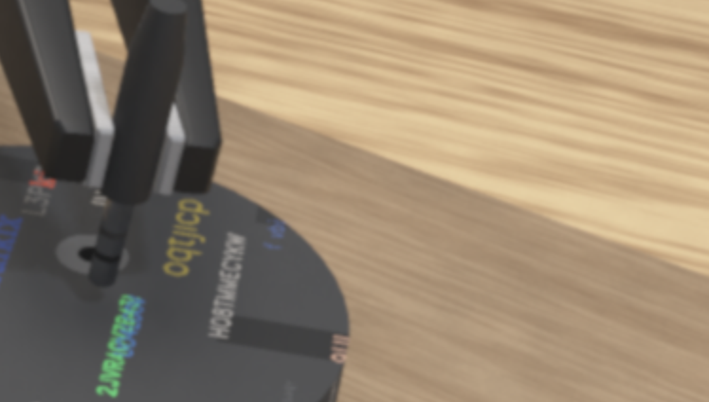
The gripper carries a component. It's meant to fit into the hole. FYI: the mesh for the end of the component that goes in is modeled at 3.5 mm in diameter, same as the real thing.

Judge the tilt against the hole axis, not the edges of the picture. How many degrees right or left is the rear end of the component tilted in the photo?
5.2° right.

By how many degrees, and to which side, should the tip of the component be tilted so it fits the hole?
5.2° to the right

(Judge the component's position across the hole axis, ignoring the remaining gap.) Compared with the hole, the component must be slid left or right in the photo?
Left

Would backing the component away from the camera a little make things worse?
No

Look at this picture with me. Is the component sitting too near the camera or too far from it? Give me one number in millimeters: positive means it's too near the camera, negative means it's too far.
+10.8 mm

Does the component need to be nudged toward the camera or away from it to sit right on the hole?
Away from it
